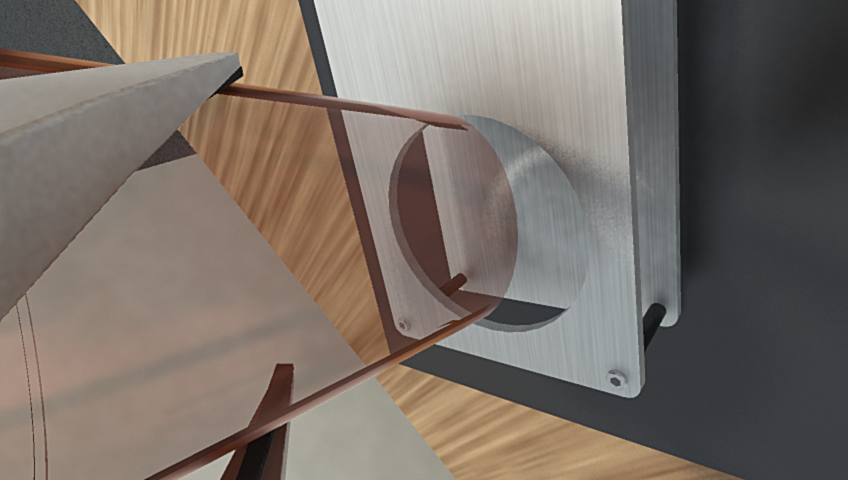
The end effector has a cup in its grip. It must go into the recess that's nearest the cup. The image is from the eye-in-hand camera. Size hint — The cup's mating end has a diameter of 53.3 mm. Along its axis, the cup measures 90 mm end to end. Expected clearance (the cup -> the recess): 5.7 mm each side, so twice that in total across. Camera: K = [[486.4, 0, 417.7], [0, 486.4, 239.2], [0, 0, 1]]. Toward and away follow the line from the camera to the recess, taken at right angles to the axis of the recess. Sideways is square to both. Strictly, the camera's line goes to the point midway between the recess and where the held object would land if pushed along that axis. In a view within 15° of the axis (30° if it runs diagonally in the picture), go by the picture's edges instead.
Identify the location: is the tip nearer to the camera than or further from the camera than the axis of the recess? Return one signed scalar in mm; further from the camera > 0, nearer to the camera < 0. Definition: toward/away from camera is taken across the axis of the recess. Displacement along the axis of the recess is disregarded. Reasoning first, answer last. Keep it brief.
Tip at (441, 221), recess at (475, 231)
Gap along the axis ≈ 13.3 mm
Pushed straight in, it lands at (470, 203)
Its miss has a component of 11.0 px nearer to the camera
Scale that way ≈ 2.77 px/mm
Offset = 11.0 / 2.77 = 4.0 mm
Answer: -4.0
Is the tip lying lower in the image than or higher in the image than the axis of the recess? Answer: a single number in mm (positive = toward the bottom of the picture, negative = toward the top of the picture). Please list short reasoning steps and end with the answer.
Tip at (441, 221), recess at (475, 231)
Gap along the axis ≈ 13.3 mm
Pushed straight in, it lands at (470, 203)
Its miss has a component of 26.0 px toward the top of the picture
Scale that way ≈ 3.61 px/mm
Offset = 26.0 / 3.61 = 7.2 mm
Answer: -7.2
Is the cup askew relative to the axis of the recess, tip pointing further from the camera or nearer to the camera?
nearer
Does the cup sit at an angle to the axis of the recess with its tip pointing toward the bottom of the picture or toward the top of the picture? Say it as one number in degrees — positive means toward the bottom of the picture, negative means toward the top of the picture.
+18
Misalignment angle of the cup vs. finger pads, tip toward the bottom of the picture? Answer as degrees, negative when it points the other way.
+8
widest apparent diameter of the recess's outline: 234 px
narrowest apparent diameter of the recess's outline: 179 px
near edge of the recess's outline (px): (565, 175)
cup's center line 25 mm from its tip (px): (354, 236)
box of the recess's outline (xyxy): [389, 114, 589, 331]
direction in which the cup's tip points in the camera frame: [0.82, -0.16, 0.55]
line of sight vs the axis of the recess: 41 degrees
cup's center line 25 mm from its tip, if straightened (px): (374, 262)
